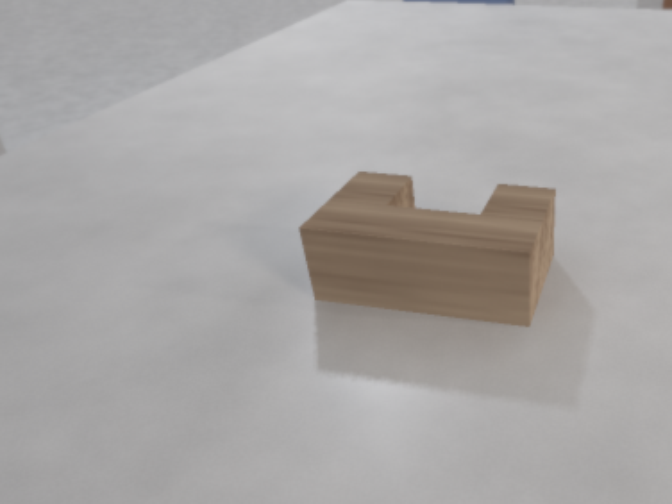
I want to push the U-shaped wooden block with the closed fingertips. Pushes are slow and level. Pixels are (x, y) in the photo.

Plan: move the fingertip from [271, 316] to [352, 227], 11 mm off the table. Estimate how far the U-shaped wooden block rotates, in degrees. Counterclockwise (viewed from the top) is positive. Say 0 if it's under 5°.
-34
